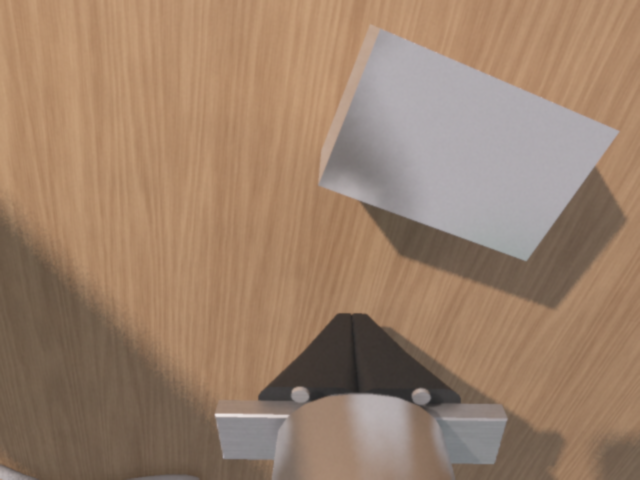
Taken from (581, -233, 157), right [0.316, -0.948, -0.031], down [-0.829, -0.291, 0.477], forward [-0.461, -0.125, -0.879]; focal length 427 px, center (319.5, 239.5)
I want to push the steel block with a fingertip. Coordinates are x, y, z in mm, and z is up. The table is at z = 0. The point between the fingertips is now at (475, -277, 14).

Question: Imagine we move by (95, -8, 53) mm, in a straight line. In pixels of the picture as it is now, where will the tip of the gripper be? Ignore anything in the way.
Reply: (550, 152)

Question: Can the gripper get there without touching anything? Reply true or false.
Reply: true

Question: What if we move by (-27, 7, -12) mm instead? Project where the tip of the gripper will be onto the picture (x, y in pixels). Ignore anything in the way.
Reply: (316, 340)

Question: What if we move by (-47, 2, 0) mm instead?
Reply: (312, 389)
